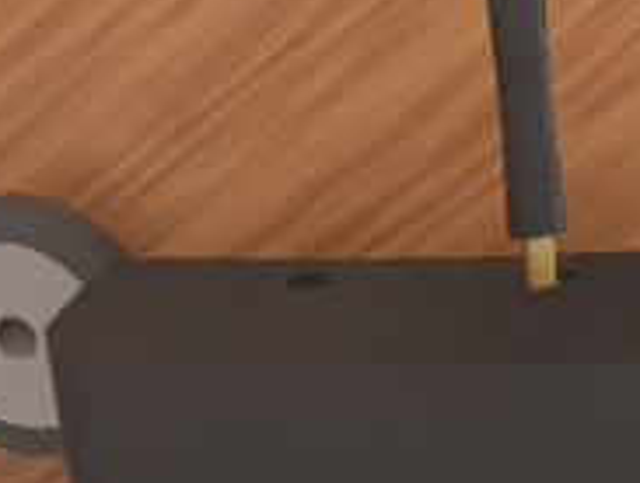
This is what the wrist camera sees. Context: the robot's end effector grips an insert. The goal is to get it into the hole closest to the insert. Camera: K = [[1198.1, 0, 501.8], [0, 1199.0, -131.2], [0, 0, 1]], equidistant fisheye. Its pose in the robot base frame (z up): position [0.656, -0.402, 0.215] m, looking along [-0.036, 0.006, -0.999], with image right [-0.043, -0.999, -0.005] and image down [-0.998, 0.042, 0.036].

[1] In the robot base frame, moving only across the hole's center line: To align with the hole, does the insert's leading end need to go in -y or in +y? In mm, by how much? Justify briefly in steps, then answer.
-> Move right ≈ 2.3 mm, along [-0.01, -1.00, 0.02]
Move away from the camera ≈ 9.7 mm, along [0.00, -0.02, -1.00]
y: 2.3 × -1.0 + 9.7 × -0.02 = -2.5 mm
Final answer: 2.5 mm -y

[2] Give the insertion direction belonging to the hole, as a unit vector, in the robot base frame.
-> [-1.00, 0.01, 0.00]

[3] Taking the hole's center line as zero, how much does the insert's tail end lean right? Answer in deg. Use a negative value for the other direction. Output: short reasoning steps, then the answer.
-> Tip at [542, 284]
30 mm back along its center line: [521, 62]
If it were straight, that would be at [535, 57]
The difference has a component of 13.3 px left
At about 8.19 px/mm, that's 13.3 / 8.19 = 1.6 mm
Its tail end leans asin(1.6 / 30) = 3° that way, so its tip points right
Final answer: -3

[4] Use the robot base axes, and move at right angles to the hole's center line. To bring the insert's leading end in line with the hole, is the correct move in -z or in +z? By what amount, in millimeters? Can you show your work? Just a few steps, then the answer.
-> Move right ≈ 2.3 mm, along [-0.01, -1.00, 0.02]
Move away from the camera ≈ 9.7 mm, along [0.00, -0.02, -1.00]
z: 2.3 × 0.02 + 9.7 × -1.0 = -9.7 mm
Final answer: 9.7 mm -z

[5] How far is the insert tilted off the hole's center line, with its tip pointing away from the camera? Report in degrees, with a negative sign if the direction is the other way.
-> 4

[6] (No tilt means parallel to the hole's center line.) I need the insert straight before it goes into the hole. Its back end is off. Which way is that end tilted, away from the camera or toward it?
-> Toward the camera.

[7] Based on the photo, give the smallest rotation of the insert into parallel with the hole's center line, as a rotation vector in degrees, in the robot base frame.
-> [0, 4, -3]

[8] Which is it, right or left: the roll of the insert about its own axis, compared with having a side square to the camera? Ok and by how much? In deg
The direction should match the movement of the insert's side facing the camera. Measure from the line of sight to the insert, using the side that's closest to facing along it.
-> Unclear from this view: probably between 10° left and 47° right. A closer look or another angle would help.

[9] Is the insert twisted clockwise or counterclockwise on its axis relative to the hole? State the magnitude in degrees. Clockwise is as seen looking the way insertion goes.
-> Hard to tell from this view: somewhere between 30° clockwise and 27° counterclockwise. I'd look again from closer, or from another side.

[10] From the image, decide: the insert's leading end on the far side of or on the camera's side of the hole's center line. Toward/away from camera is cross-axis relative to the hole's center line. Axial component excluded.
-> Camera's side

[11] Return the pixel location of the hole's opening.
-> [559, 275]

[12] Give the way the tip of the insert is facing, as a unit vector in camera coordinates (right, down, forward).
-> [0.09, 0.99, 0.11]

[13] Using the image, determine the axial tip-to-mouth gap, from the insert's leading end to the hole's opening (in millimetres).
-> 2.6

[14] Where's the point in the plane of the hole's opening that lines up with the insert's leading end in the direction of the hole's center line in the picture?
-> [542, 303]
